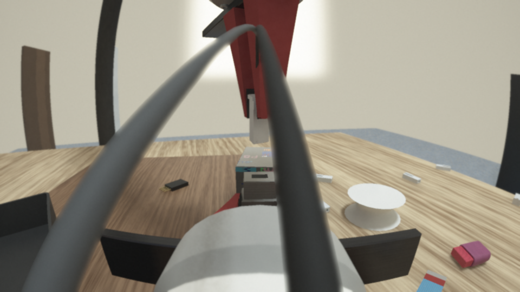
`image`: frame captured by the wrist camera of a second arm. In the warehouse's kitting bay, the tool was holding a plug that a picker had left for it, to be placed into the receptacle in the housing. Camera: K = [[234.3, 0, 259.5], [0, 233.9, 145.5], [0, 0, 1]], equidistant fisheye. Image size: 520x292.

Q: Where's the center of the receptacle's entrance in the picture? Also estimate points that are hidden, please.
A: [259, 176]
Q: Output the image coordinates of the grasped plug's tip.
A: [259, 141]
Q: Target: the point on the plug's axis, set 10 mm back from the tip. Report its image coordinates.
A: [259, 124]
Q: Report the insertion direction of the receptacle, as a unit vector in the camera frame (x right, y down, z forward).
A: [0.00, 0.97, 0.25]
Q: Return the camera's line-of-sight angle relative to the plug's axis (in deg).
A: 65
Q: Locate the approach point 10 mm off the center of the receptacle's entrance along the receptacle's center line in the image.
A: [259, 160]
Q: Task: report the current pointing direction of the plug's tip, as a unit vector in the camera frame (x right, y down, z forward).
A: [-0.02, 0.90, 0.44]
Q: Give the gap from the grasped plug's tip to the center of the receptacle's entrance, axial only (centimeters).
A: 2.22
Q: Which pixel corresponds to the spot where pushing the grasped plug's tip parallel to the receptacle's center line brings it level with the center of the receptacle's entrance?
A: [258, 179]
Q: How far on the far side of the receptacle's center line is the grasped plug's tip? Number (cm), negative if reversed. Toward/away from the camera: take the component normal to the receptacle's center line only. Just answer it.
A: -0.50
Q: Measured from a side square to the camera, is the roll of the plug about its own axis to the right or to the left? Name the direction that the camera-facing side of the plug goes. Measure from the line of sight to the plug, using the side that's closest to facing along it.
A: Right
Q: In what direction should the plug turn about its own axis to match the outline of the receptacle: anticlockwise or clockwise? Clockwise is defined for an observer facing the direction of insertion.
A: Clockwise
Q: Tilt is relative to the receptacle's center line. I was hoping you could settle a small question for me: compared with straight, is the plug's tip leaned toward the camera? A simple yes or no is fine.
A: No
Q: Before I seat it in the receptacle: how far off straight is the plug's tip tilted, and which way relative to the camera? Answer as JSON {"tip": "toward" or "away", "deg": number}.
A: {"tip": "away", "deg": 11}
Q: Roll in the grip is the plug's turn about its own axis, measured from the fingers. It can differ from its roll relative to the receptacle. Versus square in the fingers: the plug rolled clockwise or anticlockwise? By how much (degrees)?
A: Unclear from this view: probably between 18 degrees clockwise and 11 degrees anticlockwise. A closer look or another angle would help.
